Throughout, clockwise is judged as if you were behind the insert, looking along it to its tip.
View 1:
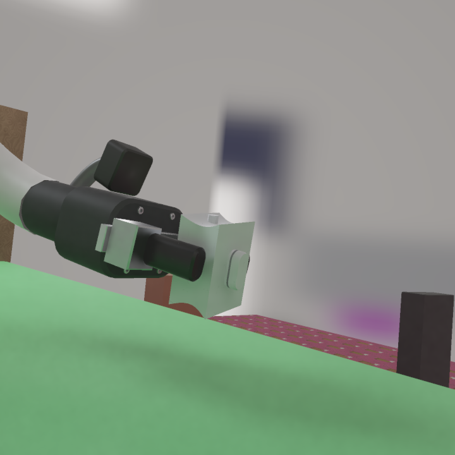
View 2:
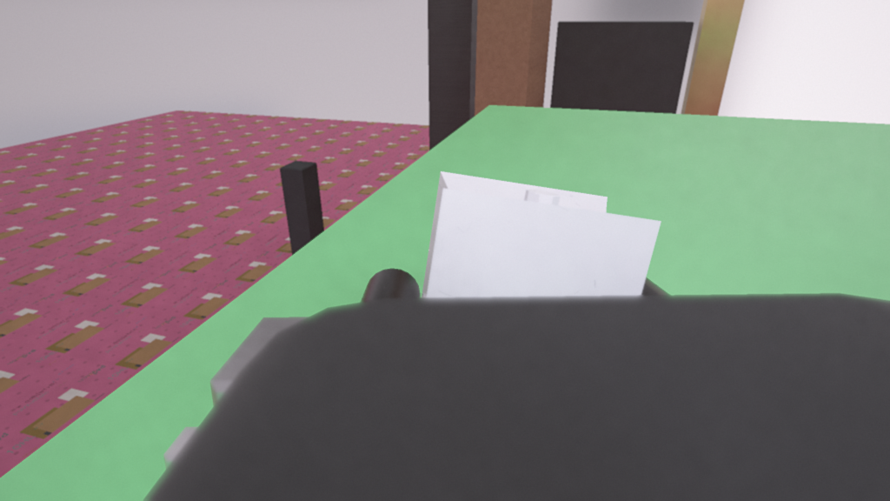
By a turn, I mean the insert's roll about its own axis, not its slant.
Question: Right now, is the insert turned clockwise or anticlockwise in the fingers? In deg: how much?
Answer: 9.0° clockwise
